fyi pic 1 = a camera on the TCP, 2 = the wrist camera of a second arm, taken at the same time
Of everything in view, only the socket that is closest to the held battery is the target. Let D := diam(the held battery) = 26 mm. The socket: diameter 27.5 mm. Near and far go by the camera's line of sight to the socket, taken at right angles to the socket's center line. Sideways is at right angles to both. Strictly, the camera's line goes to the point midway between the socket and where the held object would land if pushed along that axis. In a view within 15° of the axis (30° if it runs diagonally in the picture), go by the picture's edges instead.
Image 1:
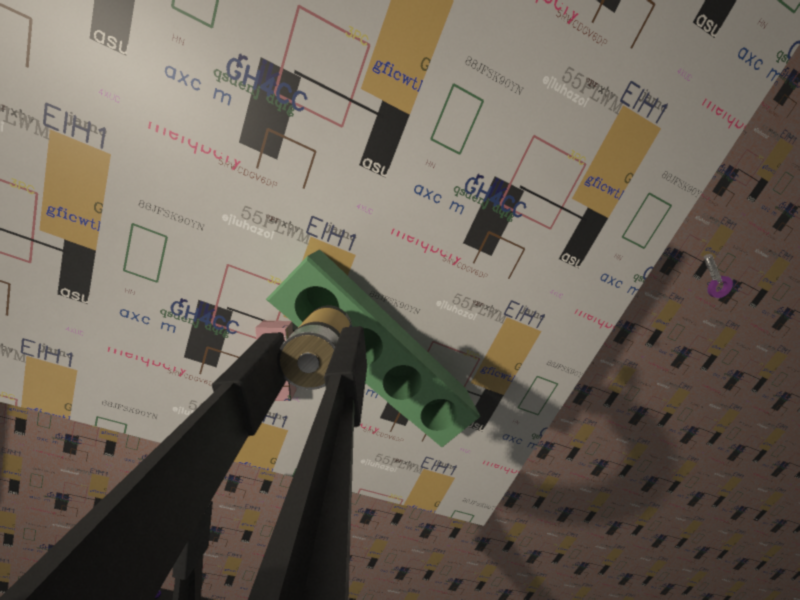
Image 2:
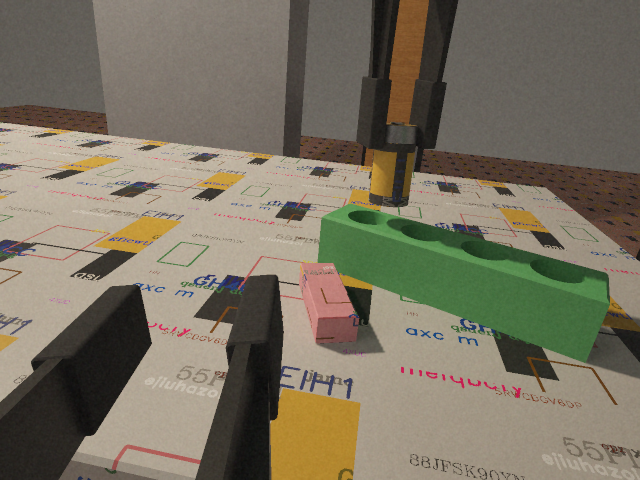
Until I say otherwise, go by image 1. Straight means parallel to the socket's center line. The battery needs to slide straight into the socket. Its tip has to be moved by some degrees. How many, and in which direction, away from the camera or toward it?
3.9 degrees, toward the camera.
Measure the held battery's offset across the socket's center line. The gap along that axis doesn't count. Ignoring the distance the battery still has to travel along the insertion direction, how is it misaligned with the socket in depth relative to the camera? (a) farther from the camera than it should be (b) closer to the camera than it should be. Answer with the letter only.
a
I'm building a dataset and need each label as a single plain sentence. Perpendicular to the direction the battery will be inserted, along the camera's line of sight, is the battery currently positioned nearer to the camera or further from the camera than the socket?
It is positioned further from the camera.
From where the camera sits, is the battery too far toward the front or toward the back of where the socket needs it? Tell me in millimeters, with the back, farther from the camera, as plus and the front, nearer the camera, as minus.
+1.9 mm
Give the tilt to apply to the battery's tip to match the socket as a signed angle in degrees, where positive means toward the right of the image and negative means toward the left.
-2.5°
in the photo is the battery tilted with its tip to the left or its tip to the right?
right
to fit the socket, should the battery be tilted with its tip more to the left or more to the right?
left
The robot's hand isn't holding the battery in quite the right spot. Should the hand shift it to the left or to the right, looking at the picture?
It should shift it to the left.
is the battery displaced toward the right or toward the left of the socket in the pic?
toward the right
